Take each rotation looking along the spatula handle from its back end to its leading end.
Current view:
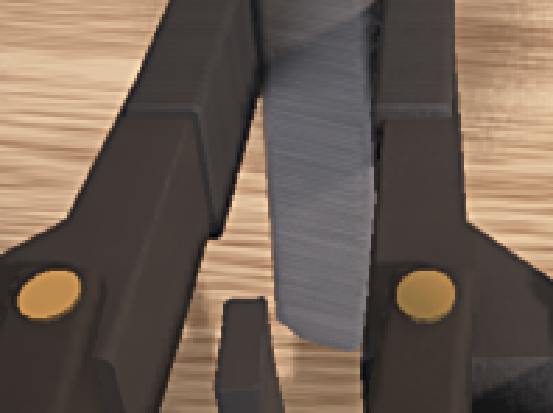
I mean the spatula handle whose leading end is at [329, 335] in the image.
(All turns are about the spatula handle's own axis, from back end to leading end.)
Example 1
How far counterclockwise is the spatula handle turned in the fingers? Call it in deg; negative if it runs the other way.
-14

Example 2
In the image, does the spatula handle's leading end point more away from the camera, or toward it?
Away
